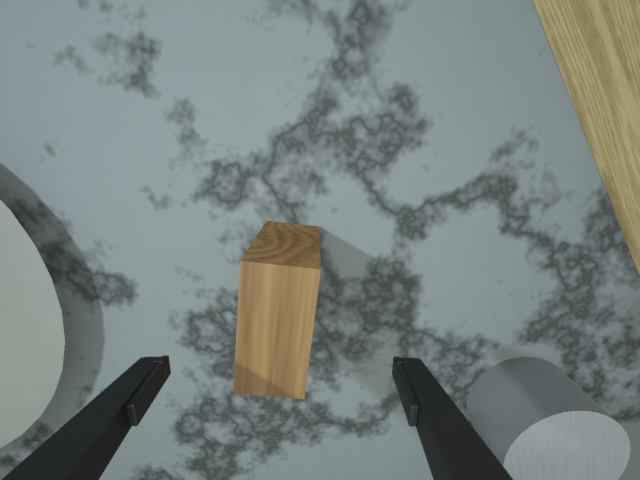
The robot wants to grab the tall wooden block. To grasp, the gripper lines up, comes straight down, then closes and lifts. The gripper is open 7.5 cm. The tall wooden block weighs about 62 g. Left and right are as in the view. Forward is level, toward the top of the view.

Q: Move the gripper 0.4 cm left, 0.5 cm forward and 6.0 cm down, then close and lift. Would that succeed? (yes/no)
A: yes

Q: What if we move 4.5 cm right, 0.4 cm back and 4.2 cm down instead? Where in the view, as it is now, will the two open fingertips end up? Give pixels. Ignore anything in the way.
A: (306, 313) and (468, 314)

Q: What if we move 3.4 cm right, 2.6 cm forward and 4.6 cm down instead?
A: (281, 248) and (447, 249)

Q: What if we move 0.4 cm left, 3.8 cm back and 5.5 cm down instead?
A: (216, 359) and (358, 360)

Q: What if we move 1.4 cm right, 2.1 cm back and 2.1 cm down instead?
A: (232, 374) and (412, 374)

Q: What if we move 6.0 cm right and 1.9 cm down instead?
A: (344, 331) and (532, 332)

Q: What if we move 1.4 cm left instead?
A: (128, 364) and (350, 365)

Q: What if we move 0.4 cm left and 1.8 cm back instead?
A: (166, 408) and (378, 408)

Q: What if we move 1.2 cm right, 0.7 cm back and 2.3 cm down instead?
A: (225, 343) and (407, 344)
